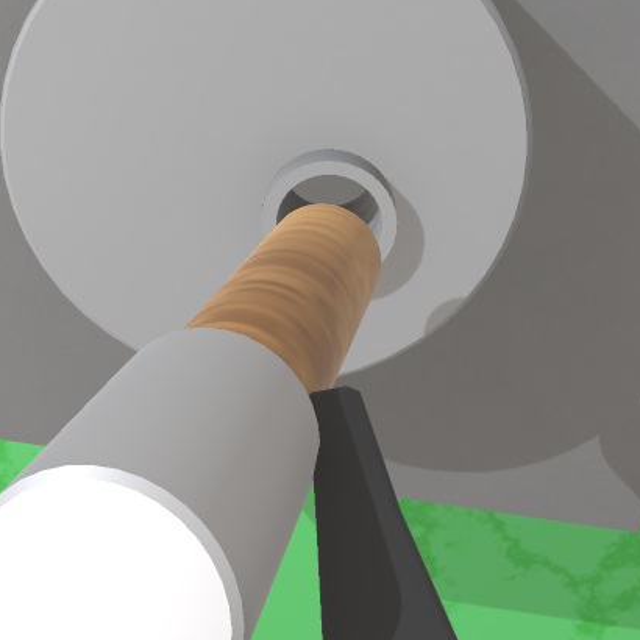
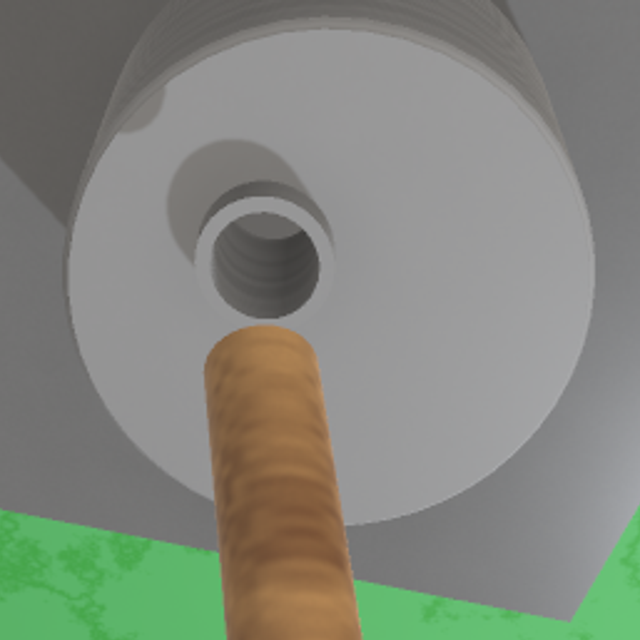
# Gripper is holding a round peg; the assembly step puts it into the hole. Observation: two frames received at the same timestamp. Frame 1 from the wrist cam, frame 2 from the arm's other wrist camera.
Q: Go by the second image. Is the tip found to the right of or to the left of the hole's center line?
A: Right
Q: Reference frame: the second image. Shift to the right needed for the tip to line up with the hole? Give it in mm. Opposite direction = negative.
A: -1
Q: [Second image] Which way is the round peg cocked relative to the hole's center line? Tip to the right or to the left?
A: Left
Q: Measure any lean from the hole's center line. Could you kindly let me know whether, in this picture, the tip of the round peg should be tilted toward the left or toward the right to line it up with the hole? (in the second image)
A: The tip should be tilted toward the right.
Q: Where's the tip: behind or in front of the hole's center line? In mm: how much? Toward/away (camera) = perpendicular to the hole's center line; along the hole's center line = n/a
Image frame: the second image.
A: 3 mm behind
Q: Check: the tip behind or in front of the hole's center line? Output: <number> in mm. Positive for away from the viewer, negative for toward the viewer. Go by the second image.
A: 3
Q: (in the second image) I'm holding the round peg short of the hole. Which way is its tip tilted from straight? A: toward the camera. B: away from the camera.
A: A
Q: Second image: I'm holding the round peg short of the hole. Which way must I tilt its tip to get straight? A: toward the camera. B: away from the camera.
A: B
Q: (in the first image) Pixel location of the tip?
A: (323, 261)
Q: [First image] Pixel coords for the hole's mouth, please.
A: (329, 224)
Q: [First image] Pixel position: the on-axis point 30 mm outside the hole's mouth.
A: (329, 347)
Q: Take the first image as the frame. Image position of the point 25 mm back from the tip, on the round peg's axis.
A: (279, 328)
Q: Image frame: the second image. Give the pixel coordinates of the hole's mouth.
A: (264, 267)
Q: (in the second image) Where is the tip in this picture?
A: (261, 371)
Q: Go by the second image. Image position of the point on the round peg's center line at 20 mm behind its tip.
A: (279, 517)
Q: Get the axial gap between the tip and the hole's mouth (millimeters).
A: 17
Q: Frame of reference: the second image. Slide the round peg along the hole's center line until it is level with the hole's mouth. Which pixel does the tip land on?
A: (268, 293)
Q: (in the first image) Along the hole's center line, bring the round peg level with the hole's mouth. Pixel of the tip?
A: (323, 200)
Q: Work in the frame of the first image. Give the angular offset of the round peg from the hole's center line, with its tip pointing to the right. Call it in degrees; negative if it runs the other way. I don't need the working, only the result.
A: 8
